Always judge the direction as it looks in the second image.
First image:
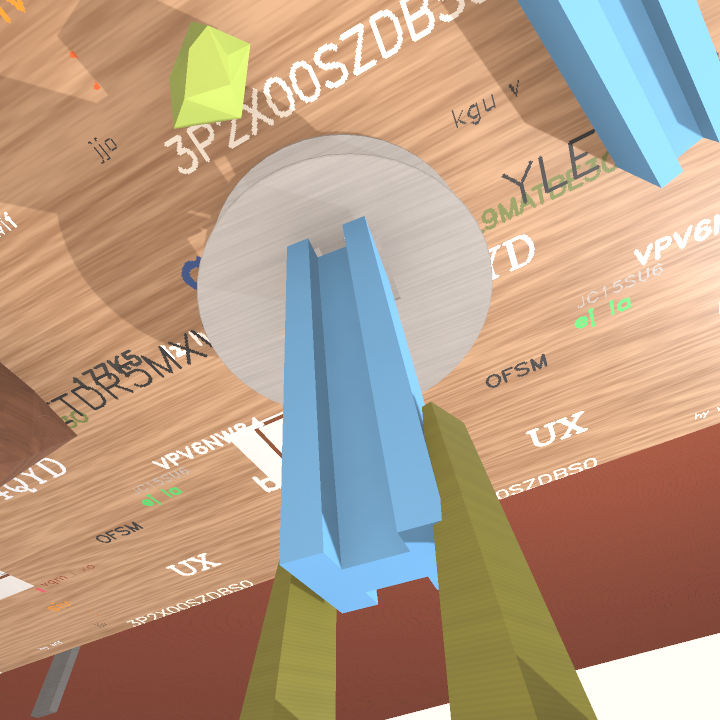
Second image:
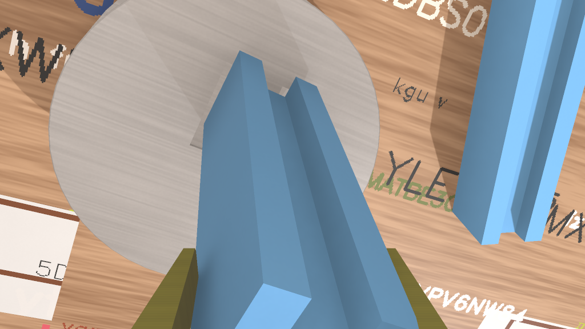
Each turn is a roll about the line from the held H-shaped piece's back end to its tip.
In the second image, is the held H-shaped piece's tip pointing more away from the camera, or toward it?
Away
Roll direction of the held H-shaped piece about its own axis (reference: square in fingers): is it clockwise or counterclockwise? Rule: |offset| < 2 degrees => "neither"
Clockwise
